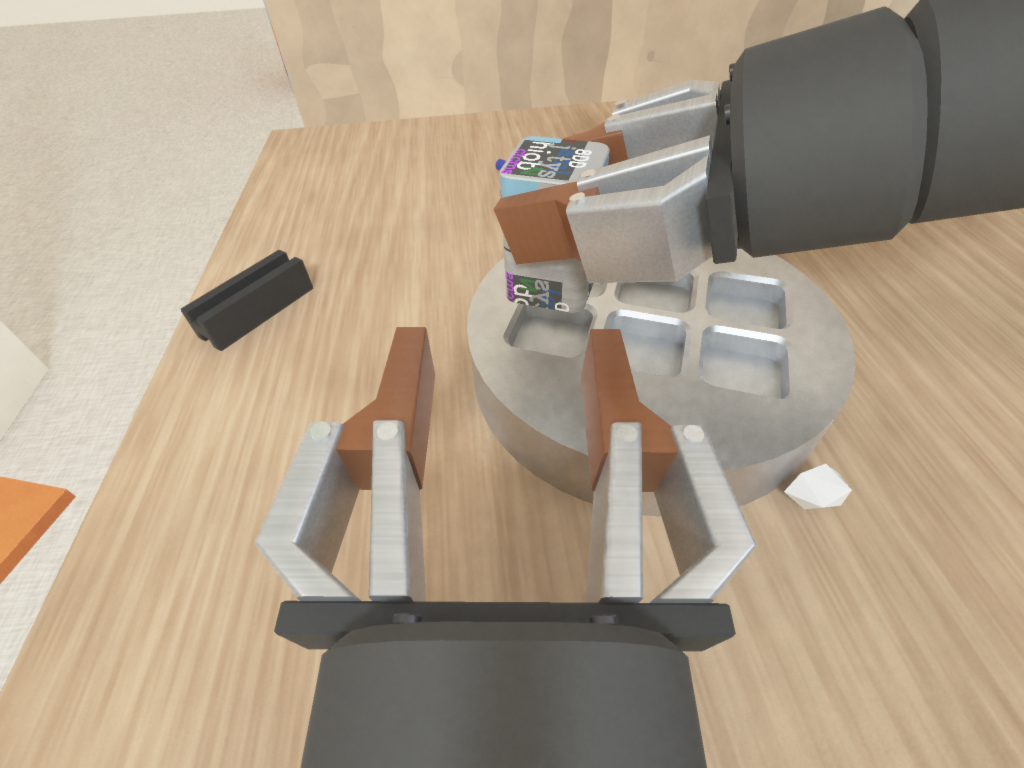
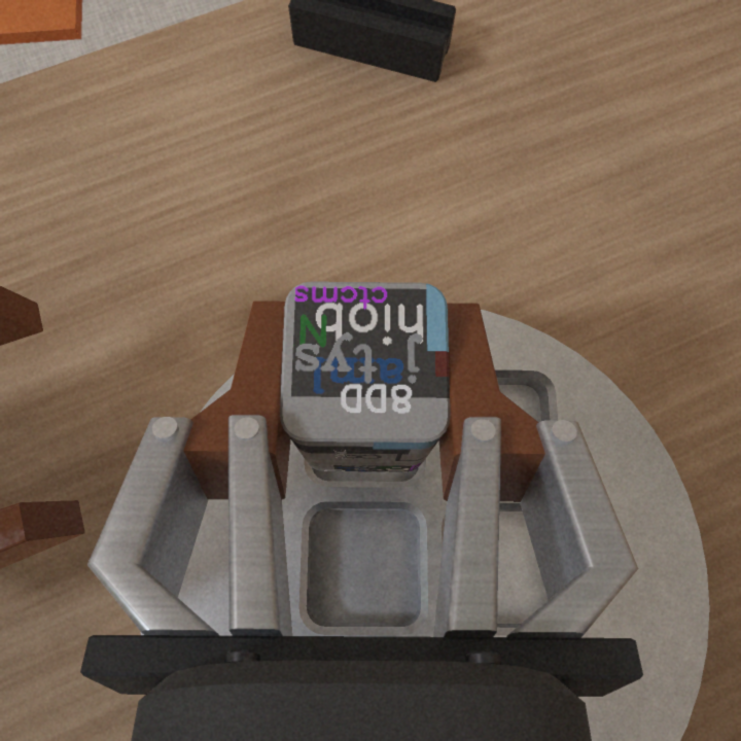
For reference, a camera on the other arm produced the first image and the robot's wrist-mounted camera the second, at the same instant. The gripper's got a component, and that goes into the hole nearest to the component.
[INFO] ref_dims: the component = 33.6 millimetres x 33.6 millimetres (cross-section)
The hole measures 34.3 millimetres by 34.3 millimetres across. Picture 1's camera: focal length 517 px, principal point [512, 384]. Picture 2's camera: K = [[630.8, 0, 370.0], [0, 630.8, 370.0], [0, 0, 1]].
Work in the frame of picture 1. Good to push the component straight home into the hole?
Yes. It's lined up and straight, so push it straight in.
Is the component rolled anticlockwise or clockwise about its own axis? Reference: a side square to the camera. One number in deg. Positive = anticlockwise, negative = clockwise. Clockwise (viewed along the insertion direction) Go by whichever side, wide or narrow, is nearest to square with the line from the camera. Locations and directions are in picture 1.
-14
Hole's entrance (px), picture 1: [551, 324]
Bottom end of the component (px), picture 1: [552, 284]
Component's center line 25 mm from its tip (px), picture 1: [553, 232]
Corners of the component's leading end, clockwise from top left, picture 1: [527, 257], [597, 268], [581, 314], [504, 301]
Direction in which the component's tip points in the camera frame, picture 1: [0.04, 0.67, 0.74]
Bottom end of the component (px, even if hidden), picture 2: [365, 412]
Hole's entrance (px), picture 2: [365, 426]
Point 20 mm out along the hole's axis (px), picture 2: [365, 413]
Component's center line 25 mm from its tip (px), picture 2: [365, 392]
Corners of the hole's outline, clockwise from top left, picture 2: [313, 373], [418, 375], [419, 481], [309, 480]
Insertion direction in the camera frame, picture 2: [-0.01, 0.27, 0.96]
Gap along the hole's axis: 22.8 mm
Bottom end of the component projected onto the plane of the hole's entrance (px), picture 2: [364, 426]
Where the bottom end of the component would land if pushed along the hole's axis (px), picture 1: [551, 324]
